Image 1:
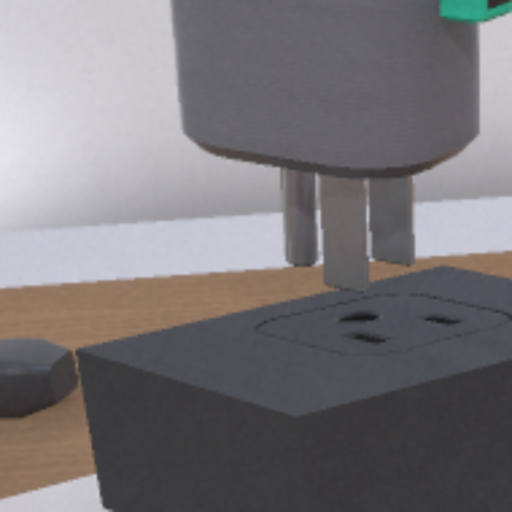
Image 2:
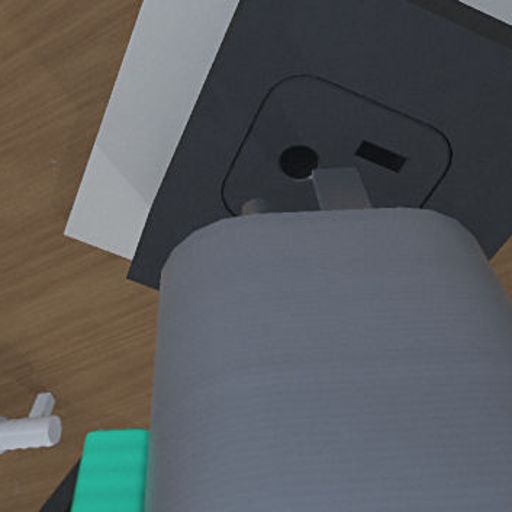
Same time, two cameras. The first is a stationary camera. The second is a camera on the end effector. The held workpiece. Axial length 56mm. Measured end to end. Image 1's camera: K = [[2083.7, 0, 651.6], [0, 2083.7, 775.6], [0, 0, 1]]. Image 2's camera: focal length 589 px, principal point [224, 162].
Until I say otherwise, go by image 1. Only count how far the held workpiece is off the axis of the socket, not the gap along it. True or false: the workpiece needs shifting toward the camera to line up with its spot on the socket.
True
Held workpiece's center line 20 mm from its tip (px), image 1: [331, 125]
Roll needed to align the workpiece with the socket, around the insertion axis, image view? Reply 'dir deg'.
cw 24
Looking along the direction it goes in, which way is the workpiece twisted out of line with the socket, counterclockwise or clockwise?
It's twisted 24° counterclockwise out of line.
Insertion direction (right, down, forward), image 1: [0.05, 0.90, 0.43]
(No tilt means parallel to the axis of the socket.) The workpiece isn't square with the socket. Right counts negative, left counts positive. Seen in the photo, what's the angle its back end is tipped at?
-4°
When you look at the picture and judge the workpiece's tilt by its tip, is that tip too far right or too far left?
The tip is too far left.
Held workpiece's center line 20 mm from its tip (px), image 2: [318, 309]
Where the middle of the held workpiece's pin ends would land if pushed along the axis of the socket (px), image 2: [295, 181]
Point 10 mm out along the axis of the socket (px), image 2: [337, 213]
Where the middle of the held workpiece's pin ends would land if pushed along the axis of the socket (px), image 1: [344, 322]
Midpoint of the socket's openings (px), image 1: [383, 322]
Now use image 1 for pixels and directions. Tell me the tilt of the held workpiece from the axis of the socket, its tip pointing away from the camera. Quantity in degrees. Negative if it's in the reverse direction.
7
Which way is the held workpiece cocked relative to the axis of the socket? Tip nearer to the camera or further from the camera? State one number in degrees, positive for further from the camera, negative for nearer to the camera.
7
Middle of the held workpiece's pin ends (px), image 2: [296, 207]
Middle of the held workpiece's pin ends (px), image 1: [338, 269]
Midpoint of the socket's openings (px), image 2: [332, 177]
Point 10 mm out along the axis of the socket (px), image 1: [375, 251]
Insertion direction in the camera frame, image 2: [0.09, -0.50, 0.86]
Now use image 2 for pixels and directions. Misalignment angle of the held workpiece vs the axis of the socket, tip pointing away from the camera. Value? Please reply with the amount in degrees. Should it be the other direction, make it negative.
-5
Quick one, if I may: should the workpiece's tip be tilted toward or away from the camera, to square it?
Away
